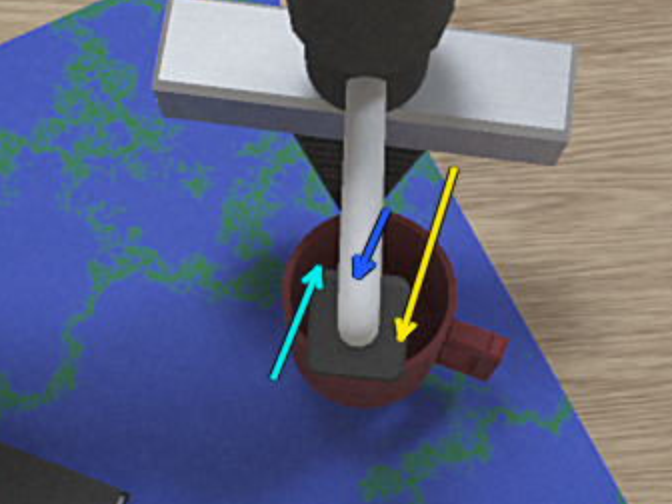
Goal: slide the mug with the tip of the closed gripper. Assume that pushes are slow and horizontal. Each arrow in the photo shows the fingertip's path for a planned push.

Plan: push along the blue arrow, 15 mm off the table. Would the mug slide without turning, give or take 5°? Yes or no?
No
